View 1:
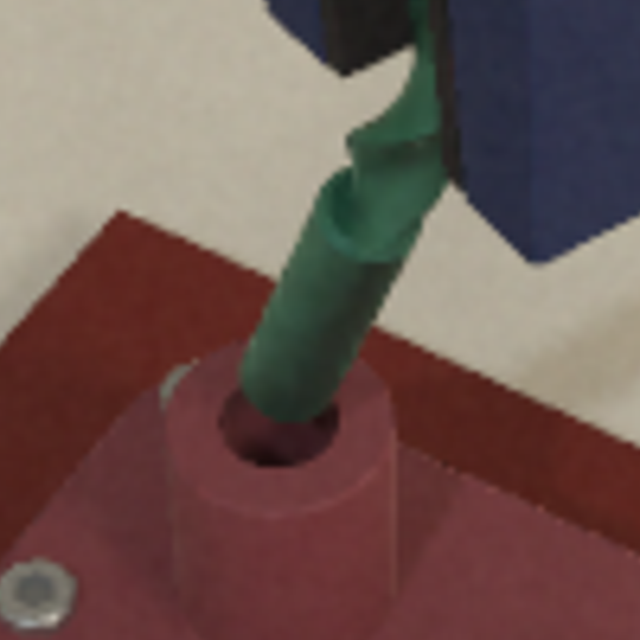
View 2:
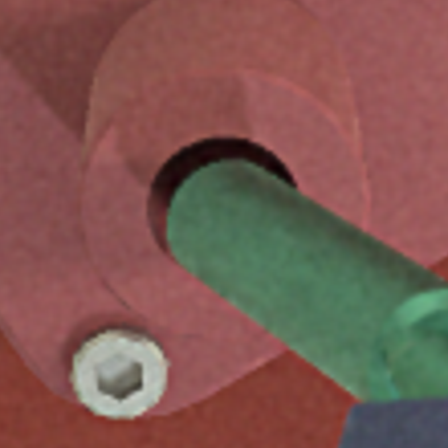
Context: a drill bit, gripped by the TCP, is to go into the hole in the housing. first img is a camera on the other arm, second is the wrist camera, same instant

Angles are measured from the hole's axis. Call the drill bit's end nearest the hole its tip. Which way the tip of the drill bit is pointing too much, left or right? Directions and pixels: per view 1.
It points too much to the left.
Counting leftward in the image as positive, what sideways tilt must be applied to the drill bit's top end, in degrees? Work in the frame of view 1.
12°
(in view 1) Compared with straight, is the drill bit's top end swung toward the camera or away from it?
The top end is swung toward the camera.
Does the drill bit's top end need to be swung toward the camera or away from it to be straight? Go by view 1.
The top end needs to be swung away from the camera.
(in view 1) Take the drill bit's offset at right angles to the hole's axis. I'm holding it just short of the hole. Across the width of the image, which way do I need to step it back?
To the left.
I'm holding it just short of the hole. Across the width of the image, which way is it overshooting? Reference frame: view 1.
To the right.
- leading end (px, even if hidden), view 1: [286, 380]
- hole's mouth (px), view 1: [279, 420]
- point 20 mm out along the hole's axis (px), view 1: [269, 244]
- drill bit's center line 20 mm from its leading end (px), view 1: [341, 271]
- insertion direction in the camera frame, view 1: [-0.02, 0.64, 0.77]
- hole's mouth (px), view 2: [224, 208]
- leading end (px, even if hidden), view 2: [222, 218]
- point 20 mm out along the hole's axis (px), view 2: [225, 332]
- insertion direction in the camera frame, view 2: [-0.16, -0.31, 0.94]
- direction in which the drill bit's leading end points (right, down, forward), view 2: [-0.49, -0.22, 0.84]
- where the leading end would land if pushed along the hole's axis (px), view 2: [222, 195]
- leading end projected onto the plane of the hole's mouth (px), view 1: [288, 415]
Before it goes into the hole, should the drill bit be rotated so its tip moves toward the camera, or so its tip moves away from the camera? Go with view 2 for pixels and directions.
It should be rotated so its tip moves toward the camera.
